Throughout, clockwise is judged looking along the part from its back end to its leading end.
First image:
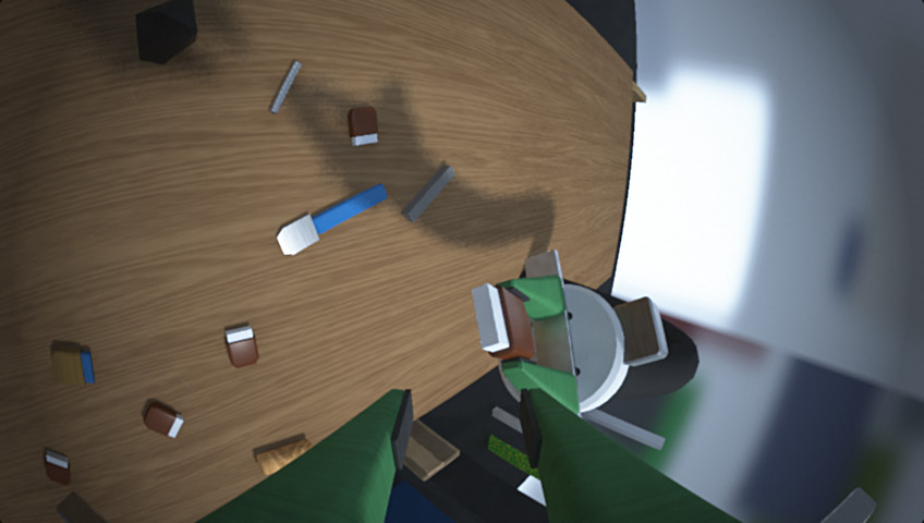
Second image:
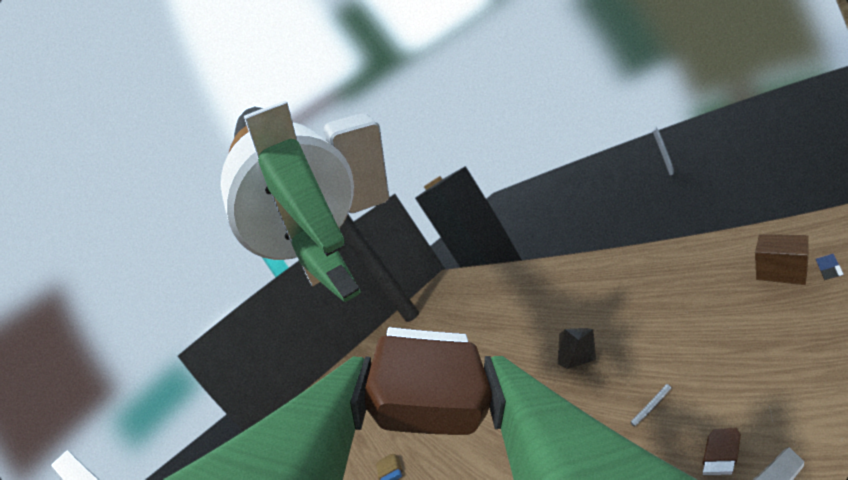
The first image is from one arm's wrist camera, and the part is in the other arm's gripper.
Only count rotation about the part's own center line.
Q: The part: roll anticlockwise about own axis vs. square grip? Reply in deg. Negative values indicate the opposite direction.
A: -6.7
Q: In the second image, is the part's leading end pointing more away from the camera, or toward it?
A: Away
